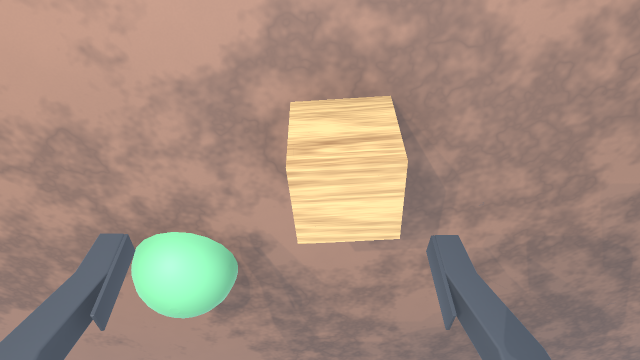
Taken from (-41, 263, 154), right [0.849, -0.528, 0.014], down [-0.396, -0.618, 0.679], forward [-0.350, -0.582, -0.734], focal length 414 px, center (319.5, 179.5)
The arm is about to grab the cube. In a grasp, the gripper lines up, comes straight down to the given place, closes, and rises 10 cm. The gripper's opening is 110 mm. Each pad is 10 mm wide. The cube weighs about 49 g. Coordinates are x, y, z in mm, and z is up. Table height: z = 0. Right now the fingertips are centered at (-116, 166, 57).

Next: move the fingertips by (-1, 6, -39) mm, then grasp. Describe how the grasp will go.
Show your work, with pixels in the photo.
Open fingertips: (148, 164) and (401, 166)
Their height above the table: 18 mm
Way in: clear.
The fingers overlap it by 26 mm from their tips.
Width at the pads: 42 mm
Once gripped, the pads press on it head-on.
Weight: about 49 g
Center of mass: (344, 169), 1 mm horizontally from the middle of where it's gripped
The pads can hold that.
Answer: It's held firmly, and lifts cleanly.

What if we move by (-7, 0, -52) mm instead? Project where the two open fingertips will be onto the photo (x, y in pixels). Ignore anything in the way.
(157, 159) and (391, 161)
